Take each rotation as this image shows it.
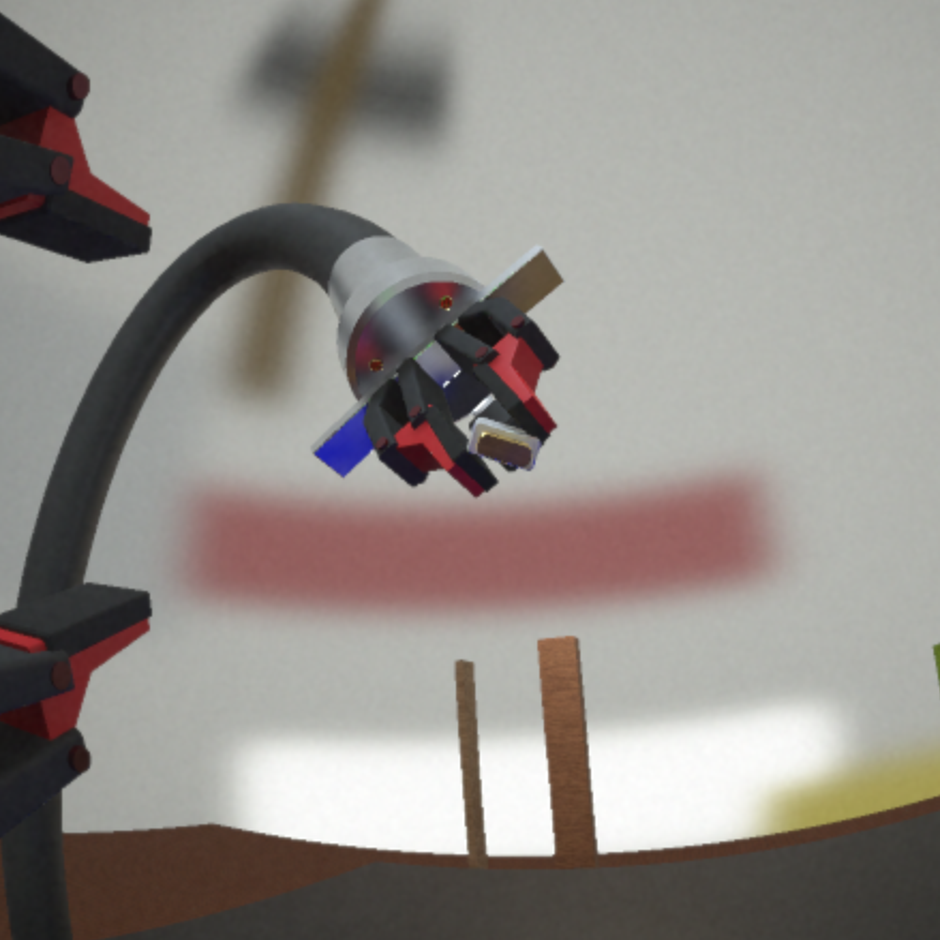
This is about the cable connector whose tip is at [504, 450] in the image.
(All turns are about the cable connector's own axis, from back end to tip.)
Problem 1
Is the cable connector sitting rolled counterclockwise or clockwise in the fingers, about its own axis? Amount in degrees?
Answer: counterclockwise, 31°
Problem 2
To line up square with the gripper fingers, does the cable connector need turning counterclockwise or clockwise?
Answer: clockwise
